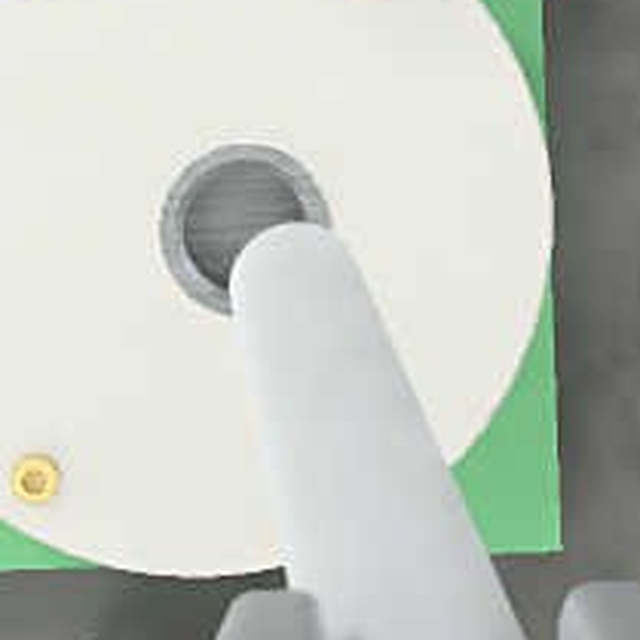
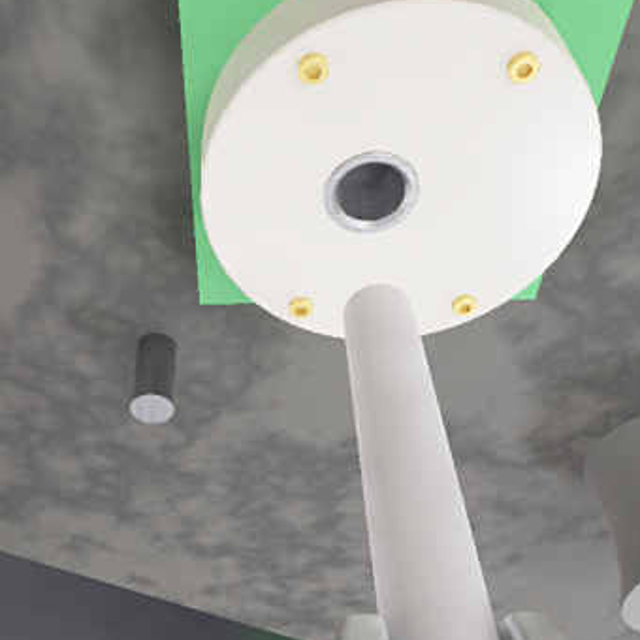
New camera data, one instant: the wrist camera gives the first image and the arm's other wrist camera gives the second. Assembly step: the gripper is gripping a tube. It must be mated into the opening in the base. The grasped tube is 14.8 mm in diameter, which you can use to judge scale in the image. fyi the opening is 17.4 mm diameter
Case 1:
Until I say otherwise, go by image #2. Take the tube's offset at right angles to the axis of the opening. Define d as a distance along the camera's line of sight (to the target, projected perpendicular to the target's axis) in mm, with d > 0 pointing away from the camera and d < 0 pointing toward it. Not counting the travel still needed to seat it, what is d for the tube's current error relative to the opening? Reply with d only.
-3.9
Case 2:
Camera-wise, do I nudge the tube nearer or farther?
farther
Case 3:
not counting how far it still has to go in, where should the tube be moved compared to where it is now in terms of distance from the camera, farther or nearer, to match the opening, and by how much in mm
farther, 3.9 mm
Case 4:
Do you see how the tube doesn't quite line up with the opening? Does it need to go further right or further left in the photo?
It needs to go further right.
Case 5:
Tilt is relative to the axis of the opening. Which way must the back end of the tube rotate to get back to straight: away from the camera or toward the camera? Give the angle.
Away from the camera, 13°
